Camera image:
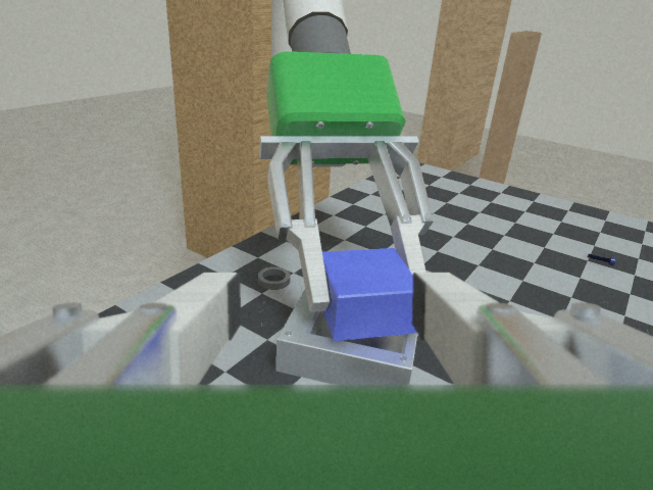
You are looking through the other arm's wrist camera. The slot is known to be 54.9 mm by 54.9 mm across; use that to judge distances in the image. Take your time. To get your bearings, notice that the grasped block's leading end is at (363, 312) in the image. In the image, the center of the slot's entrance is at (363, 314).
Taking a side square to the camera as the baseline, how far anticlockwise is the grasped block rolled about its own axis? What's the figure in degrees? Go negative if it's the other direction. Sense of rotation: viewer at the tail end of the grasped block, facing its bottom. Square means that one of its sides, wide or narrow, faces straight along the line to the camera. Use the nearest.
+20

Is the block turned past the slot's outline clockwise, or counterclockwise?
counterclockwise

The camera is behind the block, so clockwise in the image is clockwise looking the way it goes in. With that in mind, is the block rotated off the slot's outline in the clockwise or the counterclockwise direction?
It's rotated off in the counterclockwise direction.

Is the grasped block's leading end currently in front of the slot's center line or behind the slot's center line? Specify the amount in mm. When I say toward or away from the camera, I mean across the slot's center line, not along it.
1 mm in front

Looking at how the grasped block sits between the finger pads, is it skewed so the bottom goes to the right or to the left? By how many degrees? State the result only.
0°
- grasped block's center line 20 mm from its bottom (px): (366, 285)
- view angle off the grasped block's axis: 54°
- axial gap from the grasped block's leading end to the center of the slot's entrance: 3 mm
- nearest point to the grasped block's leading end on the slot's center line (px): (363, 311)
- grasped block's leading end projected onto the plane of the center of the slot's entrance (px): (363, 315)
